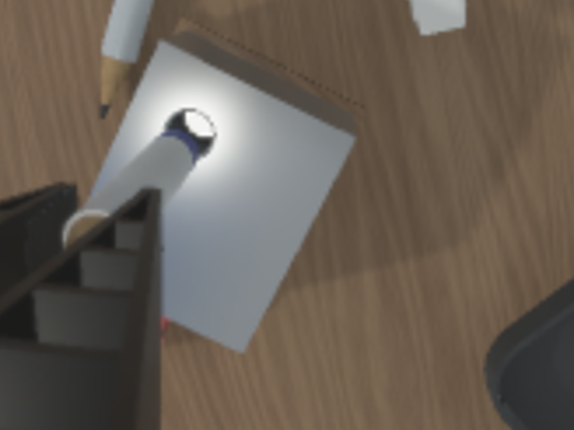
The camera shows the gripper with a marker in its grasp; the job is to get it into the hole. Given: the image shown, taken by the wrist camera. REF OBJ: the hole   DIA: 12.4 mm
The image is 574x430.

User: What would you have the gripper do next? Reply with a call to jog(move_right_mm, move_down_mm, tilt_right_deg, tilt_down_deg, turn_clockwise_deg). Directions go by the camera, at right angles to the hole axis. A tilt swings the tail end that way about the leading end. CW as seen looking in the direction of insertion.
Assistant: jog(-0.3, -0.2, 0, 0, 0)
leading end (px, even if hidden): [175, 152]
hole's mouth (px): [189, 135]
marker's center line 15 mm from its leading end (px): [162, 166]
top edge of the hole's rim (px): [188, 112]
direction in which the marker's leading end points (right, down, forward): [-0.01, -0.09, 1.00]

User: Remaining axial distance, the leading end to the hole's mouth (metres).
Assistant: Hard to tell at this size: roughly 0.0120 to 0.0340 m. A closer look would help.
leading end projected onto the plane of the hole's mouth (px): [190, 135]
